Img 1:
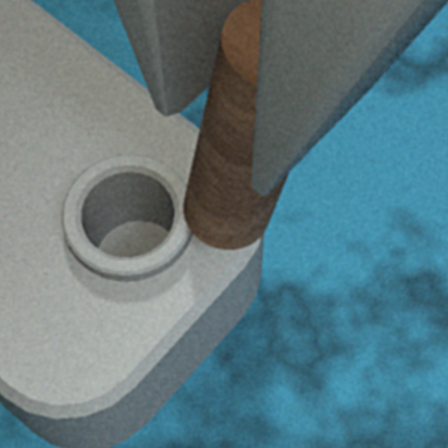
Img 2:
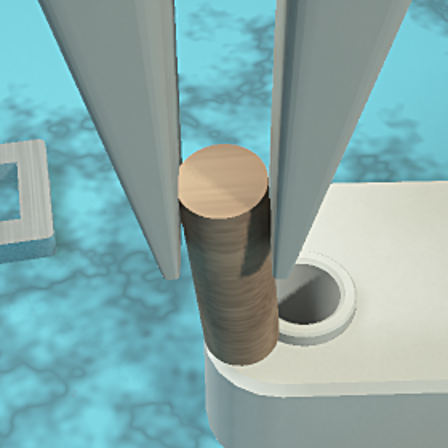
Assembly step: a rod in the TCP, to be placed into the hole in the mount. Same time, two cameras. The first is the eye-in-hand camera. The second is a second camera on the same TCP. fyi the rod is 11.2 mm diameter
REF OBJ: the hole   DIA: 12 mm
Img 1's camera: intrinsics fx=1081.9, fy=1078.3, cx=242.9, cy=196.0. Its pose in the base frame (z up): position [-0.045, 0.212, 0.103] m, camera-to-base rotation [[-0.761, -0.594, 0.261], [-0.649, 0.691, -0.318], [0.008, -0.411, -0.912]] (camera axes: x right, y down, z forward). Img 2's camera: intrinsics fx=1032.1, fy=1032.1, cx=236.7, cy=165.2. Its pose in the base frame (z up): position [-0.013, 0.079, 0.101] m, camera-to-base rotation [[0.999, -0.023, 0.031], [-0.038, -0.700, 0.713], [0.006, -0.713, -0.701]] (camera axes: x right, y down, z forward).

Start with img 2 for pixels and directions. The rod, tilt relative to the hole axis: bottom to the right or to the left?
right

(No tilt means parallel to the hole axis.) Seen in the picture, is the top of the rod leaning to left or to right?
left

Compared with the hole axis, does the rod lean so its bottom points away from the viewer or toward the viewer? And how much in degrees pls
away, 8 degrees

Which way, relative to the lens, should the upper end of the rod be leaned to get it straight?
Away from the lens

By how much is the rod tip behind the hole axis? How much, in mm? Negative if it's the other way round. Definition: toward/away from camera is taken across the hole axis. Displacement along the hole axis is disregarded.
-9.1

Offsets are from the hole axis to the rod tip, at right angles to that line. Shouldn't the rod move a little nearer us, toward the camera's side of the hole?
No
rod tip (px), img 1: x=226, y=209
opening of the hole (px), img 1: x=127, y=211
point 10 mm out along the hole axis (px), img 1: x=119, y=178
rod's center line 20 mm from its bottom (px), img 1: x=251, y=130
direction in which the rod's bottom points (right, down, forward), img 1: [-0.15, 0.45, 0.88]
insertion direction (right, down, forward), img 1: [-0.01, 0.41, 0.91]
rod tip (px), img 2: x=241, y=331
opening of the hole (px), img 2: x=302, y=290
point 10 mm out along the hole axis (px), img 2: x=305, y=247
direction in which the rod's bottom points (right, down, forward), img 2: [0.07, 0.62, 0.79]
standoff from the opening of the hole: 1.0 mm
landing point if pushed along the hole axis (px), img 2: x=241, y=335
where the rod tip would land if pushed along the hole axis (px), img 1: x=226, y=212

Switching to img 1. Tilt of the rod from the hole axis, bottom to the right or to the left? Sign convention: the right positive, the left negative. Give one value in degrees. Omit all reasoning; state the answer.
-8

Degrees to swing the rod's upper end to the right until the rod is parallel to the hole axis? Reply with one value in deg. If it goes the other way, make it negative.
-8
